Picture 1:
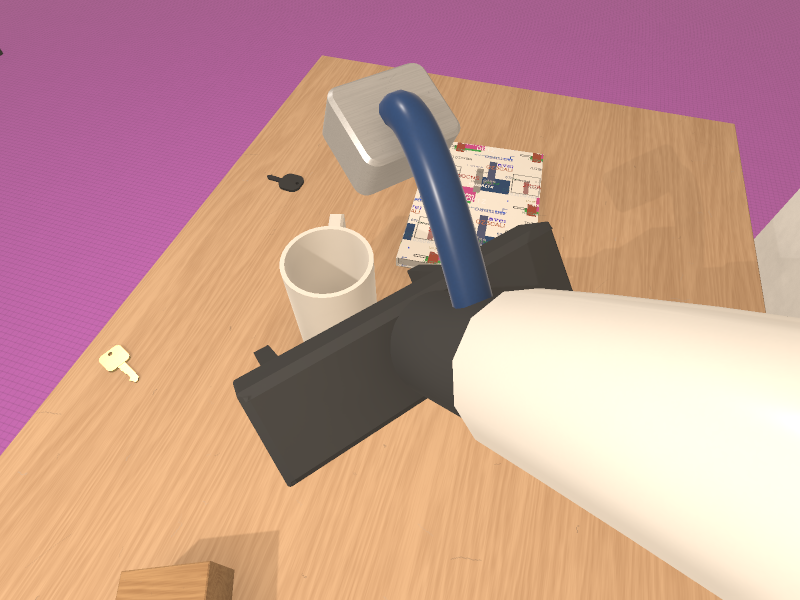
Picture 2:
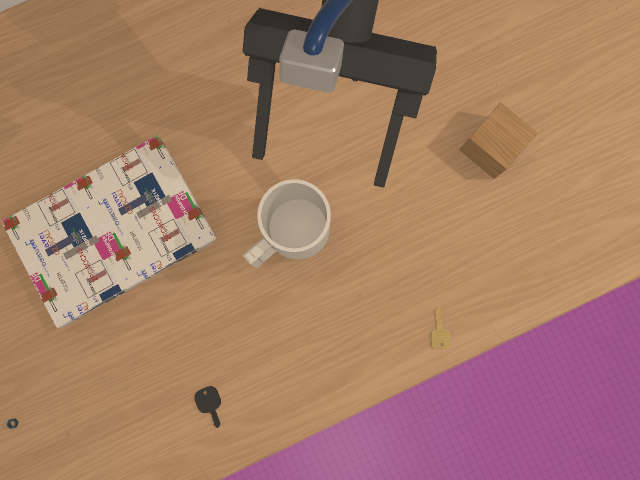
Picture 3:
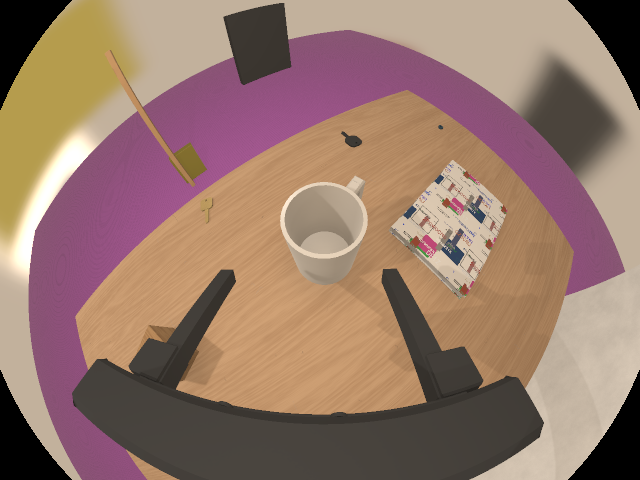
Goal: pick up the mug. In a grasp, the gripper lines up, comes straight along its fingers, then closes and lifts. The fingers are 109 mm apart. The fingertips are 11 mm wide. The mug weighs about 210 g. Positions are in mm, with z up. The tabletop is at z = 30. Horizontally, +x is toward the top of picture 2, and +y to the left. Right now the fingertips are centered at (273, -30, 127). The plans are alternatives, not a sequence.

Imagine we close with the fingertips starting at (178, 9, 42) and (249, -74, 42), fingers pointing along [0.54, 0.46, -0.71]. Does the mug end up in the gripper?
No

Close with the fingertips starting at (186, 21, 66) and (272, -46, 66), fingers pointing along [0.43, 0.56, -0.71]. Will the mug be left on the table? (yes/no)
no

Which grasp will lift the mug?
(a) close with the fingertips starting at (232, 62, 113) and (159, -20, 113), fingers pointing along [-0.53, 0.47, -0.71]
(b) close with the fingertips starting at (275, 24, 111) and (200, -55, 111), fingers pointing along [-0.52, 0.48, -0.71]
(b)

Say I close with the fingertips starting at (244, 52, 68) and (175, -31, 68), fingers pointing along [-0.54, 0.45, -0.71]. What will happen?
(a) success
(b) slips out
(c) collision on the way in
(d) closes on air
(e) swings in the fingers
a

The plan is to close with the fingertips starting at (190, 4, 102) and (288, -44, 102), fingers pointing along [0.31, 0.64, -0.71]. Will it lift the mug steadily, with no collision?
Yes.

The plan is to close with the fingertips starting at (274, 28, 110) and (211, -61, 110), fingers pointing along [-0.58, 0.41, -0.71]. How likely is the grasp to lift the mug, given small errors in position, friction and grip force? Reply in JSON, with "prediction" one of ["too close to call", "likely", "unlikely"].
{"prediction": "too close to call"}

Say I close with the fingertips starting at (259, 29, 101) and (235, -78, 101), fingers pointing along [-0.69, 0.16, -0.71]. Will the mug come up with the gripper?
No

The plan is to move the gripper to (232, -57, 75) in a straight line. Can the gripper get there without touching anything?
No

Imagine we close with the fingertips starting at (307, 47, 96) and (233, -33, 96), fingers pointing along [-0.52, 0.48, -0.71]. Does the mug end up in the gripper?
No.

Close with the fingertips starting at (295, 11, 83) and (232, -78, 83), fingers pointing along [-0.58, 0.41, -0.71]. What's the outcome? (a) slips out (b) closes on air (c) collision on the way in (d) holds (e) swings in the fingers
b

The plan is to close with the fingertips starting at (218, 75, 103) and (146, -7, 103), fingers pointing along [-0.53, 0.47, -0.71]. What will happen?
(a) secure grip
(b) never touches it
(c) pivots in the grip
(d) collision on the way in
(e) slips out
a

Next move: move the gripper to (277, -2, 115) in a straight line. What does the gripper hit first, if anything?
Nothing

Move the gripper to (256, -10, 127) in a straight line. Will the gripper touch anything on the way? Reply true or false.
false
